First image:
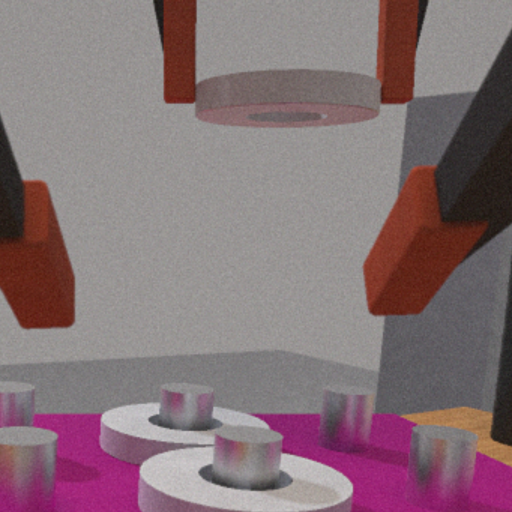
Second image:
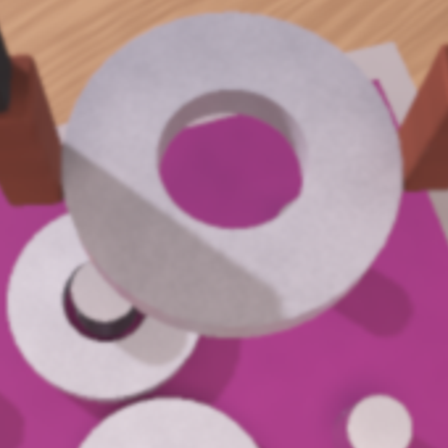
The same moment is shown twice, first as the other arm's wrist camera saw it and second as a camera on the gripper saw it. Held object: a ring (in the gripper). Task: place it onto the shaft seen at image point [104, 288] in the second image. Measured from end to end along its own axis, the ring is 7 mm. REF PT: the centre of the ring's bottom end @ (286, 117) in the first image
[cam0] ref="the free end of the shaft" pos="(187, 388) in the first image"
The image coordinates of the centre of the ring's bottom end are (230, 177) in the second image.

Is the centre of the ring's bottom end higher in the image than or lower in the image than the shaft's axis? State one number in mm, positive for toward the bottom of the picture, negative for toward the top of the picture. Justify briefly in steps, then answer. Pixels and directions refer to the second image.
Lower end at (230, 177), shaft at (104, 288)
Gap along the axis ≈ 68.4 mm
Pushed straight on, it lands at (196, 302)
Its miss has a component of 12.2 px toward the bottom of the picture
Scale that way ≈ 4.61 px/mm
Offset = 12.2 / 4.61 = 2.6 mm
=> 2.6
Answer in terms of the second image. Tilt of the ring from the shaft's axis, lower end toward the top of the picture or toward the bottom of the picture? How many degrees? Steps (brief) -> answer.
Lower end at (230, 177)
10 mm back along its center line: (234, 147)
If it were straight, that would be at (239, 146)
The difference has a component of 0.5 px toward the bottom of the picture
At about 7.38 px/mm, that's 0.5 / 7.38 = 0.1 mm
Its upper end leans asin(0.1 / 10) = 1° that way, so its lower end points toward the top of the picture
=> 1° up
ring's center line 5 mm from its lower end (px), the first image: (286, 95)
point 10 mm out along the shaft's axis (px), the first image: (190, 350)
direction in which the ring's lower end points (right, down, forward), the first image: [0.00, 0.99, 0.17]
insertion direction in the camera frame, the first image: [-0.06, 0.98, 0.17]
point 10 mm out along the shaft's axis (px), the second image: (102, 275)
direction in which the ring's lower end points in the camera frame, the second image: [0.00, 0.31, 0.95]
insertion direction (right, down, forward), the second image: [-0.06, 0.31, 0.95]
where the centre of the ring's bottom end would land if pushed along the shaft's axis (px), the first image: (263, 395)
